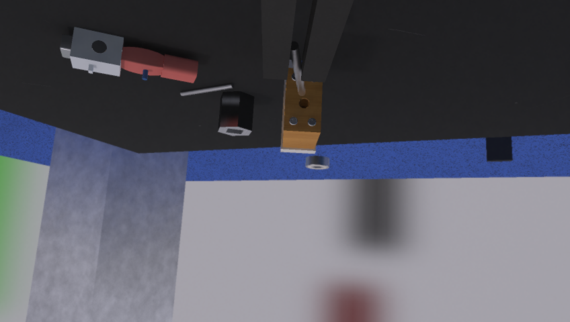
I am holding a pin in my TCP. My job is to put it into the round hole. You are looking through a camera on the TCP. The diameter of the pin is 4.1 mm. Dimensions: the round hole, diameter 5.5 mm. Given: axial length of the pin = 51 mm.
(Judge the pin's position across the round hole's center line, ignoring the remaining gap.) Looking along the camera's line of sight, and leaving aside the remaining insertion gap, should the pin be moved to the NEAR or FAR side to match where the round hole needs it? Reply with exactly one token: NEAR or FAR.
NEAR

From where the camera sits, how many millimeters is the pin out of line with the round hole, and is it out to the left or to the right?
2.2 mm, to the left

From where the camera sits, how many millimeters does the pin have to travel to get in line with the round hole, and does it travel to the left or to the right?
2.2 mm, to the right

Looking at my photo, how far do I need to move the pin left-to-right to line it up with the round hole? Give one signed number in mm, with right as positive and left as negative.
+2.2 mm

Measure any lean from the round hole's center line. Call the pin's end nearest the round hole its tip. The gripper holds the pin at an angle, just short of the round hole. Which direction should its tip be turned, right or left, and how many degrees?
Left, 7 degrees
